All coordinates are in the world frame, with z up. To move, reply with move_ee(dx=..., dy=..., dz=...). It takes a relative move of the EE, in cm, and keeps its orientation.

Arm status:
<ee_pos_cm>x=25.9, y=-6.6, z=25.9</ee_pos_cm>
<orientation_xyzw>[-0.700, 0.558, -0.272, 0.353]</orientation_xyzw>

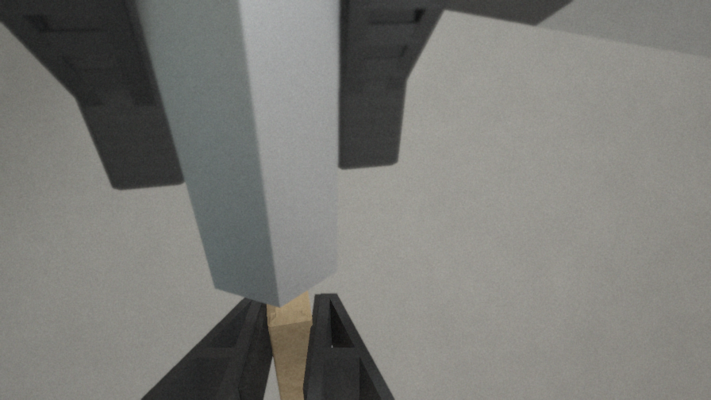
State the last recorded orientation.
[-0.700, 0.558, -0.272, 0.353]

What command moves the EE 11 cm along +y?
move_ee(dx=0.0, dy=11.0, dz=0.0)
